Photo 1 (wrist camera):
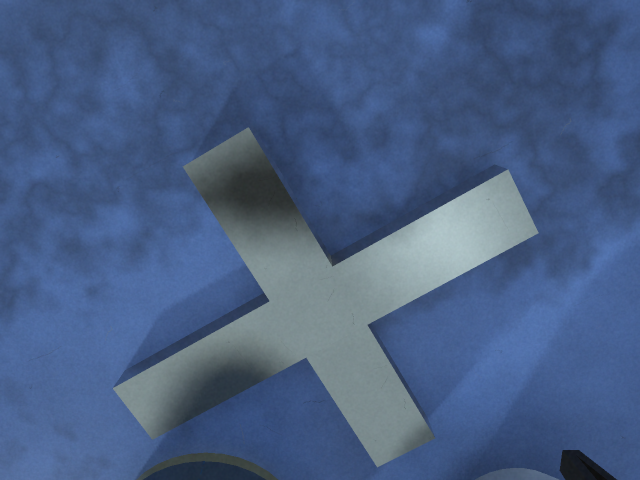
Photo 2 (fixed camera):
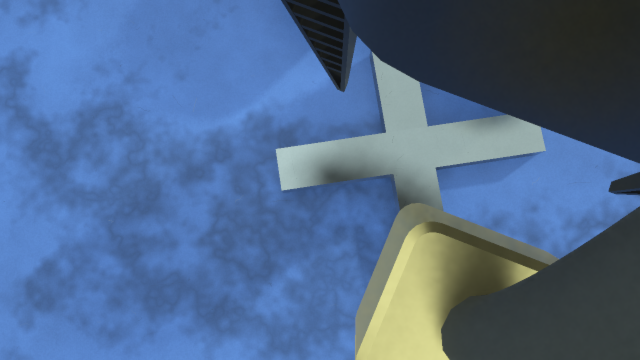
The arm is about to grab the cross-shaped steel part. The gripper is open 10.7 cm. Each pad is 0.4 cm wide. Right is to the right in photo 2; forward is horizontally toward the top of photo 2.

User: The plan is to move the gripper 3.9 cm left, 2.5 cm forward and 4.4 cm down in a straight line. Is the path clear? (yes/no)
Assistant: yes
